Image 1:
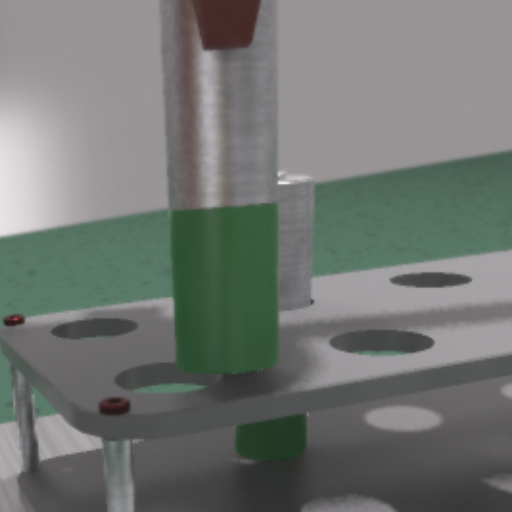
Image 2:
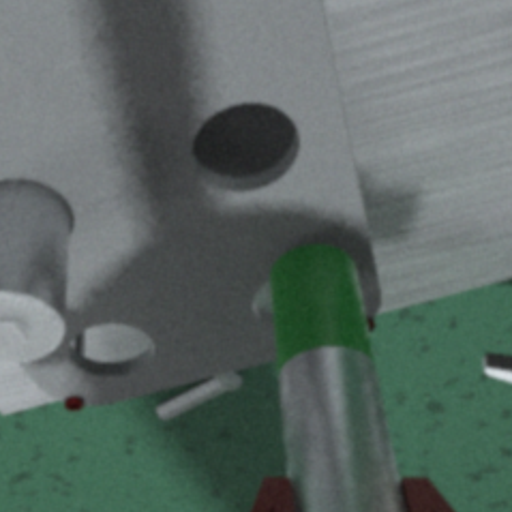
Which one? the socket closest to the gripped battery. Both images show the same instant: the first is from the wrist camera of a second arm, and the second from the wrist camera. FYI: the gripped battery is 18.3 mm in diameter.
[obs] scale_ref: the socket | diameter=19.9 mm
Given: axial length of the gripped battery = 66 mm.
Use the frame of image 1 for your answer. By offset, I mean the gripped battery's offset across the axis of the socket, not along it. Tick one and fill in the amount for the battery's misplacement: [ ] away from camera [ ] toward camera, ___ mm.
Toward camera, 1.0 mm
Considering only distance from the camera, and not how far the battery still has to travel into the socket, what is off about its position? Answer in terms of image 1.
It is too close to the camera
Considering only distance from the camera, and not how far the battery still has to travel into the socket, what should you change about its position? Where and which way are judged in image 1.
Move it farther from the camera
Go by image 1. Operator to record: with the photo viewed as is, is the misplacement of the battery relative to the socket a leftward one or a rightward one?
Rightward
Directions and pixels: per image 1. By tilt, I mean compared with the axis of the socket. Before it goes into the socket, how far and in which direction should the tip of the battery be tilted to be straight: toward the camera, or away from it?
6° away from the camera
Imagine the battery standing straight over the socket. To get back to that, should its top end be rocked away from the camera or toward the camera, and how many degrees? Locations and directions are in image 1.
Toward the camera, 6 degrees.
